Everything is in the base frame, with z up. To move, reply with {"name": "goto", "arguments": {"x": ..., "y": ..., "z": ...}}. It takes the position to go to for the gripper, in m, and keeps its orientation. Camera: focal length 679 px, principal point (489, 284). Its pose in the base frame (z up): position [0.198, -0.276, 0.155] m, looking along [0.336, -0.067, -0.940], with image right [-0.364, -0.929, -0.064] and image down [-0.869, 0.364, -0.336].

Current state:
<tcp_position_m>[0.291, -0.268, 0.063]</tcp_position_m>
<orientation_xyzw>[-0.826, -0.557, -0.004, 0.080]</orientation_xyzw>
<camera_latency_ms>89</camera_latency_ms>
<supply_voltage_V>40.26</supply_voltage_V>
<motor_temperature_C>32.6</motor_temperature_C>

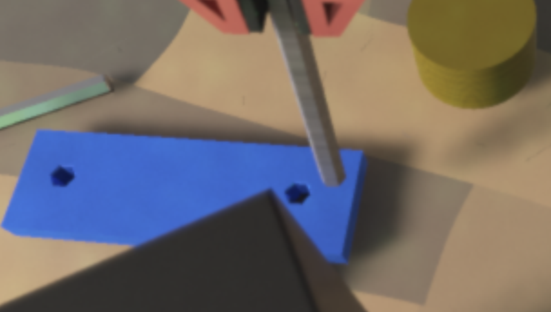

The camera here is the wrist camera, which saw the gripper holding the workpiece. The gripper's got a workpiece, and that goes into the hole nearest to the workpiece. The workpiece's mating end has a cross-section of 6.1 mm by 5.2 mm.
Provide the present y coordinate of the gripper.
-0.268
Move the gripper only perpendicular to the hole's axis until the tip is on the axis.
{"name": "goto", "arguments": {"x": 0.296, "y": -0.258, "z": 0.063}}
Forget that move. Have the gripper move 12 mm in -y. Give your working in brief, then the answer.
Now at [0.291, -0.268, 0.063]
Move by [0.000, -0.012, 0.000]
x: 0.291 + 0.000 = 0.291
y: -0.268 - 0.012 = -0.280
z: 0.063 + 0.000 = 0.063
Final answer: {"name": "goto", "arguments": {"x": 0.291, "y": -0.280, "z": 0.063}}
